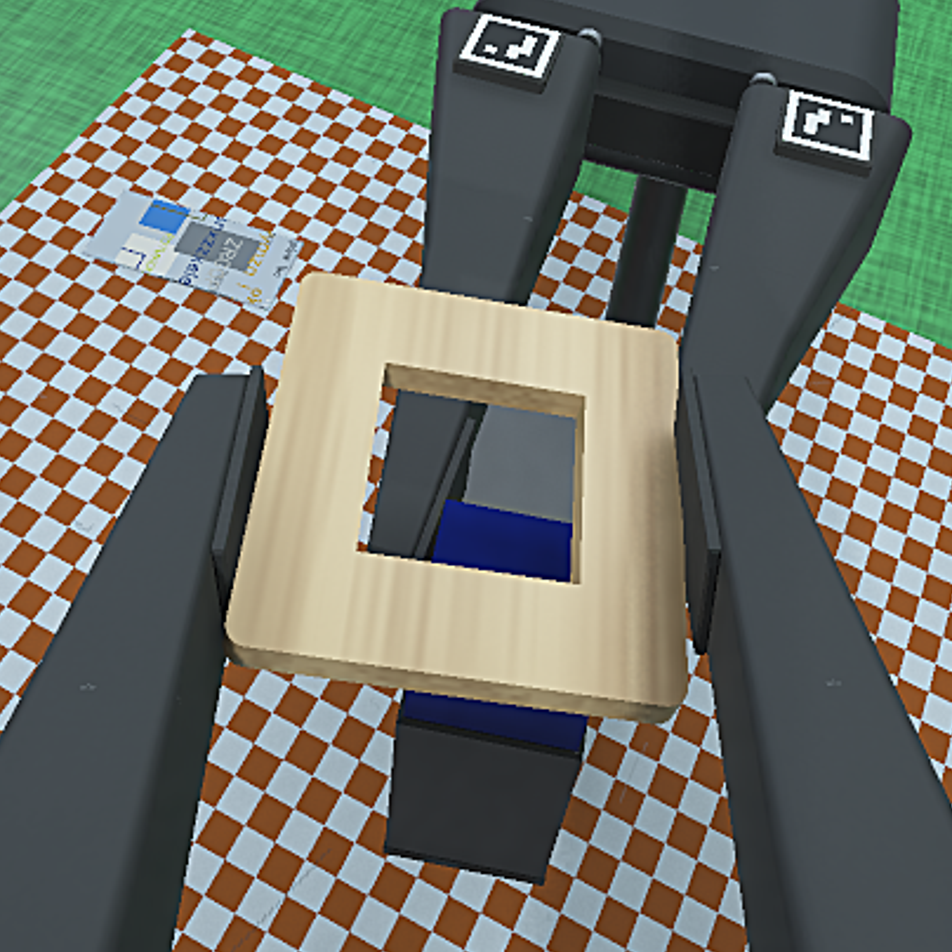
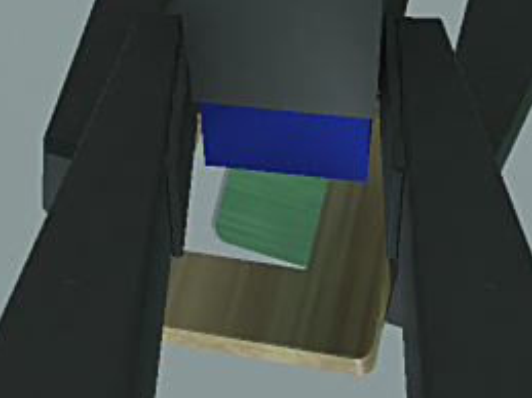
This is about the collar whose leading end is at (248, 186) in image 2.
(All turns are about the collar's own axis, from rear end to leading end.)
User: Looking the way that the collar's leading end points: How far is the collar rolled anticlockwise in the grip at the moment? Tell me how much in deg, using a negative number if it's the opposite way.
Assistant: -4
